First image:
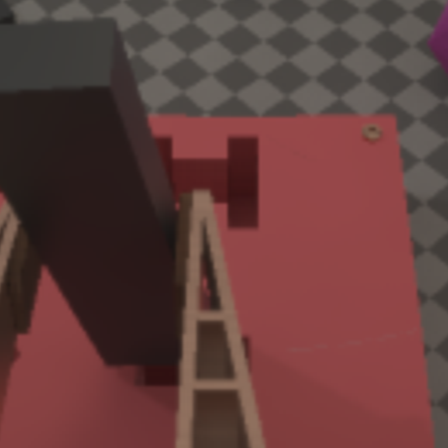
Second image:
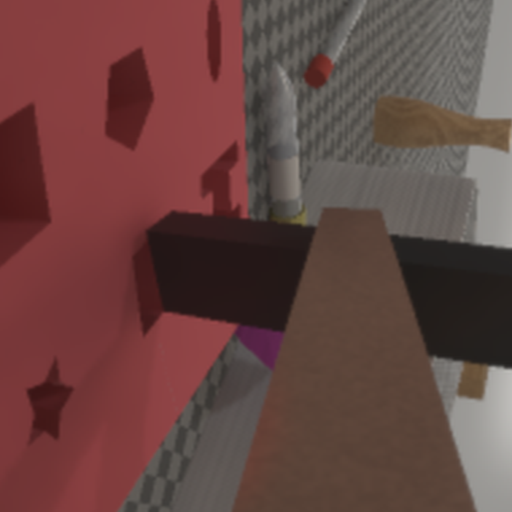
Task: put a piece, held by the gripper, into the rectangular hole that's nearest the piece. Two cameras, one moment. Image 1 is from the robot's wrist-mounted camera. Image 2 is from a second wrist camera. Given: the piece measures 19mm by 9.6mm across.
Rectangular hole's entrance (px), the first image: [193, 360]
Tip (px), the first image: [160, 340]
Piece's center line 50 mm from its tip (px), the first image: [98, 207]
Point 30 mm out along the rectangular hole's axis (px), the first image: [186, 268]
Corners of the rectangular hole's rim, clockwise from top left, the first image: [138, 334], [250, 335], [250, 386], [134, 385]
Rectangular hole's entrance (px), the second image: [148, 285]
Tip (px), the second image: [167, 261]
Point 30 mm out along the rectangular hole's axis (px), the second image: [282, 307]
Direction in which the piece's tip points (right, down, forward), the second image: [-0.91, -0.12, 0.39]
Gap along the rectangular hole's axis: 4.2 mm
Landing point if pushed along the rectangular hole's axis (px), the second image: [149, 258]
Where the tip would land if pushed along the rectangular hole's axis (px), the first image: [161, 352]
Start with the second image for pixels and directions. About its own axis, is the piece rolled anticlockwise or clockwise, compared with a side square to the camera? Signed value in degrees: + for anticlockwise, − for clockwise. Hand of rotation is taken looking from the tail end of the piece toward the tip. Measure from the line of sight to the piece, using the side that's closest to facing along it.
33
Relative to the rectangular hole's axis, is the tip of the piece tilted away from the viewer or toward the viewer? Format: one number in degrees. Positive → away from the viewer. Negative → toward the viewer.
11
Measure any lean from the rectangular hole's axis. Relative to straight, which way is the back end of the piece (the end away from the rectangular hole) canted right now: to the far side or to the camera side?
Camera side
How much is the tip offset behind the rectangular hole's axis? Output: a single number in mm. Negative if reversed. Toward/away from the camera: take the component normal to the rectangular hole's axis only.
-1.8
